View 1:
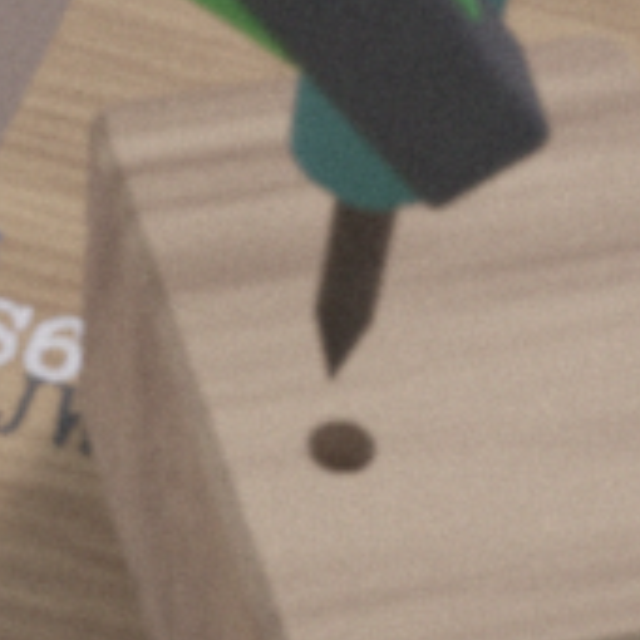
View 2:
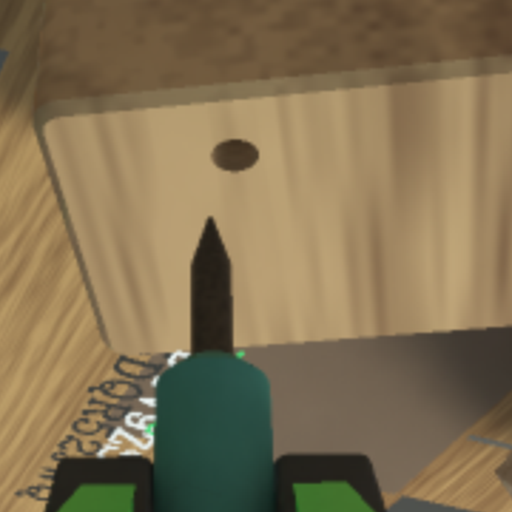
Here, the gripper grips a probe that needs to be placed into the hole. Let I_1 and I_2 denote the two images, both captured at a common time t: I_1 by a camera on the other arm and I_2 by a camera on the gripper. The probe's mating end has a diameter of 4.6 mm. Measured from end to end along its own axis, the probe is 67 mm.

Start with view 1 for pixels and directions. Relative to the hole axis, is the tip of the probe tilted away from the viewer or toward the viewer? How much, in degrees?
0°
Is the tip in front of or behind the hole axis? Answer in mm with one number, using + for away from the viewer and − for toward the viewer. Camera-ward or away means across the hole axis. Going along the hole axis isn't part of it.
-3.9
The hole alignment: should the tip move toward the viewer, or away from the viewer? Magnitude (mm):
Away, 3.9 mm
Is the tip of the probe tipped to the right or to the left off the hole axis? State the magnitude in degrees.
0°
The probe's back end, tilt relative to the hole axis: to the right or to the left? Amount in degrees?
0°
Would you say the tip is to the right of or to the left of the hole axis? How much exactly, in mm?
Left, 1.9 mm
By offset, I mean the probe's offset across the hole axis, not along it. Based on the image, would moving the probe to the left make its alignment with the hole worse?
Yes
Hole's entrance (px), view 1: (341, 447)
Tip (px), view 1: (331, 376)
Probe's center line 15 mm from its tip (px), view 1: (360, 230)
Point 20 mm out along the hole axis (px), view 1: (380, 271)
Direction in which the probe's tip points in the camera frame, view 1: [-0.03, 0.54, 0.84]
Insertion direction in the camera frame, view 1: [-0.03, 0.54, 0.84]
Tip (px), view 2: (210, 218)
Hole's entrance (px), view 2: (234, 155)
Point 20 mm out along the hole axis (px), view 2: (238, 289)
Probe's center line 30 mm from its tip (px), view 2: (213, 450)
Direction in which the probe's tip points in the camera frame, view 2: [0.01, -0.76, 0.65]
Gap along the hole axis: 12.3 mm
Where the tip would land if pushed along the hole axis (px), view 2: (209, 138)
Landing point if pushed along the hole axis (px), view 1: (310, 479)
